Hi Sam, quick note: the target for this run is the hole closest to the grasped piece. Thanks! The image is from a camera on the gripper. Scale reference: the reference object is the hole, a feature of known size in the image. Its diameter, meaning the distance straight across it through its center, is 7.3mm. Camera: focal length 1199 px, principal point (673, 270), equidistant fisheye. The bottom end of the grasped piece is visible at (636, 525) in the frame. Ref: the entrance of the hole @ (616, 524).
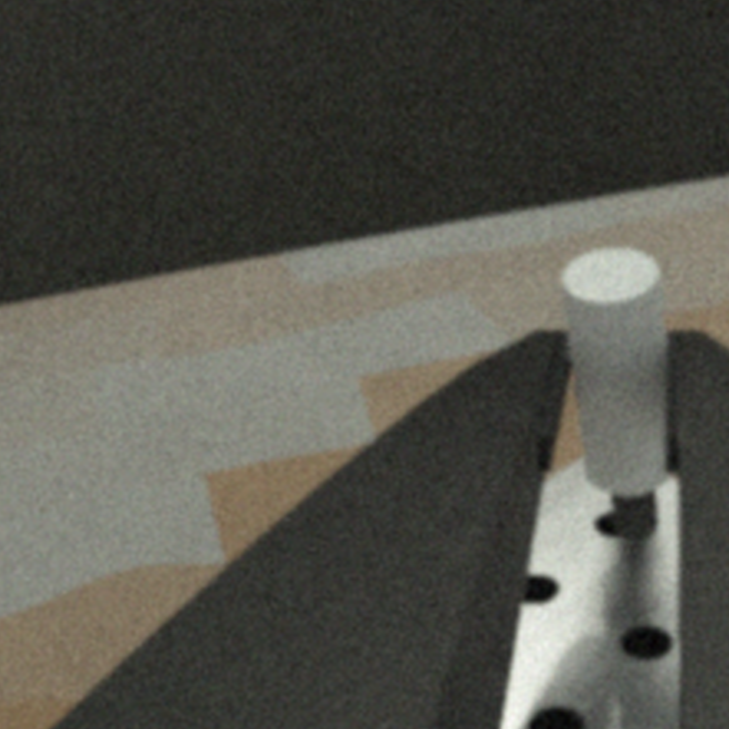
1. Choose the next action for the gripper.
Tilt the grasped piece's rear end 4° right and 9° farther from the camera, pivoting on its tip. Shift the grasped piece 3.0 mm left and 1.8 mm farther from the camera. Then slide it straight in.
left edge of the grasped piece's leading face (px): (614, 526)
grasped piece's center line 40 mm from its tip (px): (614, 312)
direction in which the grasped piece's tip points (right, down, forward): [0.05, 0.83, 0.55]
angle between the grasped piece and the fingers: 74°
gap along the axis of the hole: 1.1 mm
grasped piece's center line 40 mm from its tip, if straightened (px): (634, 287)
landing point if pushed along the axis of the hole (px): (636, 530)
